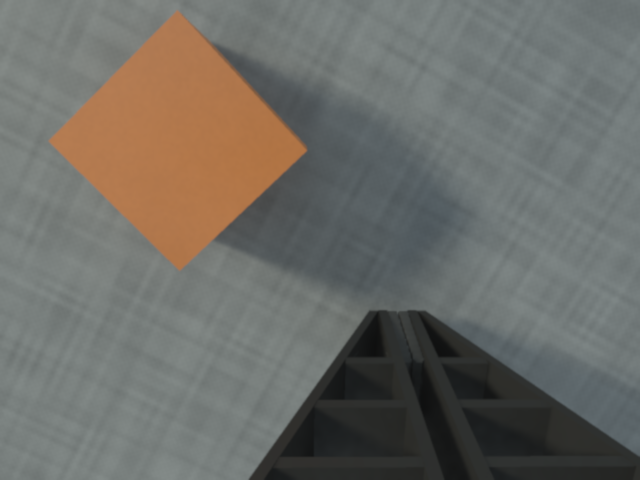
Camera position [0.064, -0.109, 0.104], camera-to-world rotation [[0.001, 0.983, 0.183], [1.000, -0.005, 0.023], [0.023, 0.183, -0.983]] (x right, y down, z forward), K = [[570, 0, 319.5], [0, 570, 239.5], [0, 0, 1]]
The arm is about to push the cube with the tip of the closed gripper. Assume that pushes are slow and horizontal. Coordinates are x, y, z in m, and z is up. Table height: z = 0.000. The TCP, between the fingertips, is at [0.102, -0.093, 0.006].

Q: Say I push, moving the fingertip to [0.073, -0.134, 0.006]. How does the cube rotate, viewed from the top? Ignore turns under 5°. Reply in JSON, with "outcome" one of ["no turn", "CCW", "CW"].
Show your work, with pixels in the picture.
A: The push goes from [394, 346] to [160, 190].
In the picture, it goes mostly left.
The center of mass is at [195, 144]. Projected to the push's height, it's at [203, 143].
The push's line passes below the center of mass.
Pushing left, below the center of mass, turns it clockwise.
Answer: {"outcome": "CW"}
